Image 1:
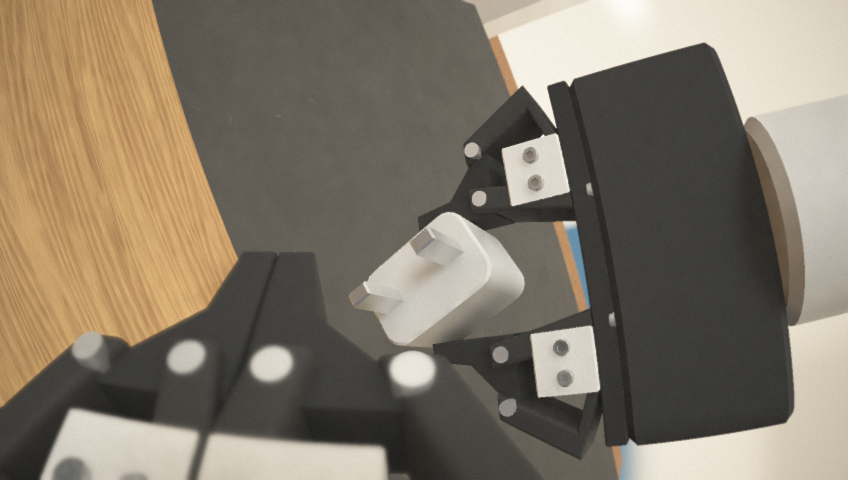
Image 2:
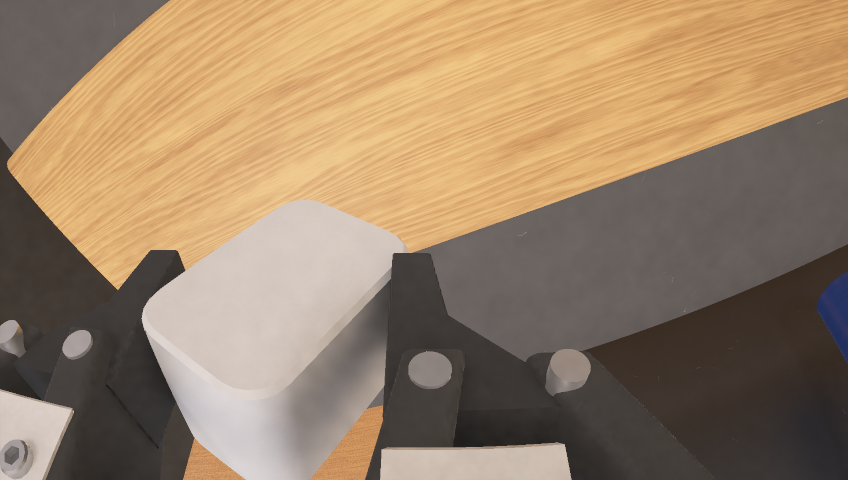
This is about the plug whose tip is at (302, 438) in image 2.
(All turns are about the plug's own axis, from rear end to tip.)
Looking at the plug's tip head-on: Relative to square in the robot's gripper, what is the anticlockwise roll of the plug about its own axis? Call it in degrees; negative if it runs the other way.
+28
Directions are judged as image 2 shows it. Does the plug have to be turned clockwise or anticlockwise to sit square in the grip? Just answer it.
anticlockwise
